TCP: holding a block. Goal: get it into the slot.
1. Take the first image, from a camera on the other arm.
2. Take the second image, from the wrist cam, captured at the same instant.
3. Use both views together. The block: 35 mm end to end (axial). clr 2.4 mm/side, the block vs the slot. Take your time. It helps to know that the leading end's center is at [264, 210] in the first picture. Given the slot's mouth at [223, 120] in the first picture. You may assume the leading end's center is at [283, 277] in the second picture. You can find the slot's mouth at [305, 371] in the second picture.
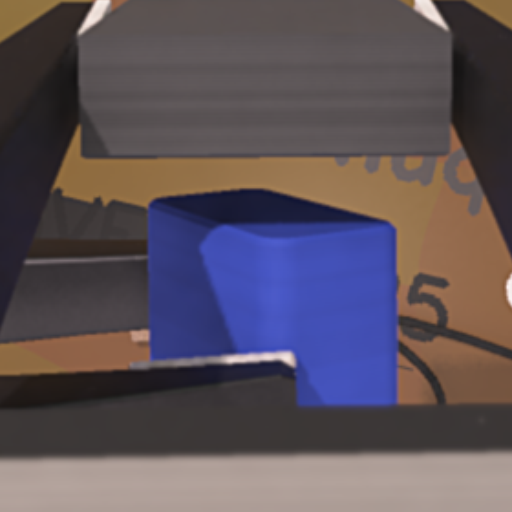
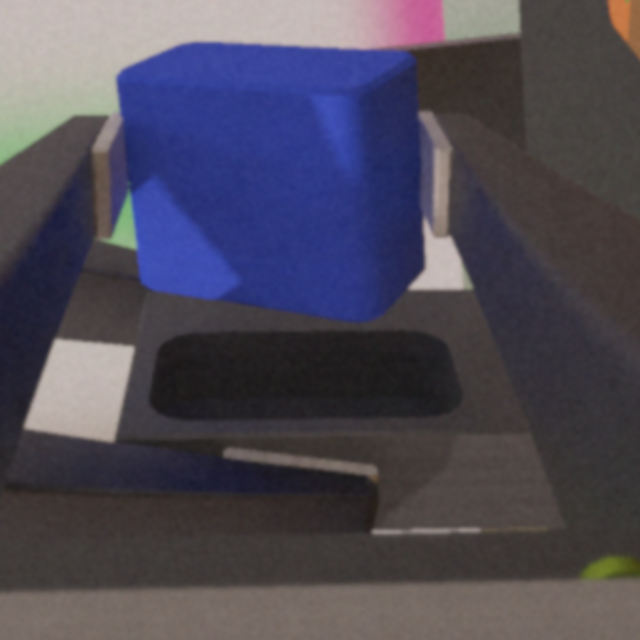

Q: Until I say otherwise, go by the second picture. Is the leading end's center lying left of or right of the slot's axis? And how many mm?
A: 4 mm left

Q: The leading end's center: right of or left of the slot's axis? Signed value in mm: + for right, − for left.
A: -4

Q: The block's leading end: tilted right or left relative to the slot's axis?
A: right

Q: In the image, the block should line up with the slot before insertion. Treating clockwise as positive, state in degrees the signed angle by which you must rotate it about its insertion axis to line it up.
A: -29.6°

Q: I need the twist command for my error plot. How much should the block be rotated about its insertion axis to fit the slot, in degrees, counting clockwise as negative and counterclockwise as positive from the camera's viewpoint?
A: 29.6°

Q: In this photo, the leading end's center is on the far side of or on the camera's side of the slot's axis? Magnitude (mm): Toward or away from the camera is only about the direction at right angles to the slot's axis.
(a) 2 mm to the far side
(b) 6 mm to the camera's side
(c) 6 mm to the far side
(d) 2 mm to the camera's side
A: c

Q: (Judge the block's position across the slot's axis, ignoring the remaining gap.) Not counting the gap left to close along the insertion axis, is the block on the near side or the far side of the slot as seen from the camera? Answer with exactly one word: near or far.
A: far

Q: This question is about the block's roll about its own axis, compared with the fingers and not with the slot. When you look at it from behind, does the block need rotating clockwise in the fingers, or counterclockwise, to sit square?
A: counterclockwise

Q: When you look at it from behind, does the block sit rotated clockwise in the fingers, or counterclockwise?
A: clockwise
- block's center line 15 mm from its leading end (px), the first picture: [265, 309]
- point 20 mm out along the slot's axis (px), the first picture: [224, 248]
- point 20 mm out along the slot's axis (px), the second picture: [306, 252]
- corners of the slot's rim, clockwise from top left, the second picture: [160, 332], [443, 329], [470, 417], [144, 421]
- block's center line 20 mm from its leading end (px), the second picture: [272, 156]
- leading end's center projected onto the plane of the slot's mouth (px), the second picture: [282, 353]
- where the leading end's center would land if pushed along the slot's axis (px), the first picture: [263, 124]
